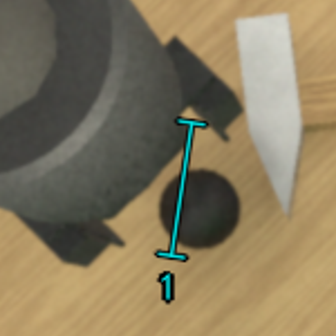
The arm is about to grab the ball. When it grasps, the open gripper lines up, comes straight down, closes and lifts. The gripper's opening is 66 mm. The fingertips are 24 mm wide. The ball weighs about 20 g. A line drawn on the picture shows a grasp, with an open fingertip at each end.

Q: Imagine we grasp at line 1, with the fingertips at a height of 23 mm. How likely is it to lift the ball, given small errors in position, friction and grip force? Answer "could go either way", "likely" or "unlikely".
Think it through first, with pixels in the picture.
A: Open fingertips: (171, 255) and (191, 122)
Way in: clear.
The fingers overlap it by 17 mm from their tips.
Width at the pads: 38 mm
Once gripped, the pads press on it about 10° from head-on.
Weight: about 20 g
Center of mass: (199, 209), 8 mm horizontally from the middle of where it's gripped
The pads can hold that.
Answer: likely
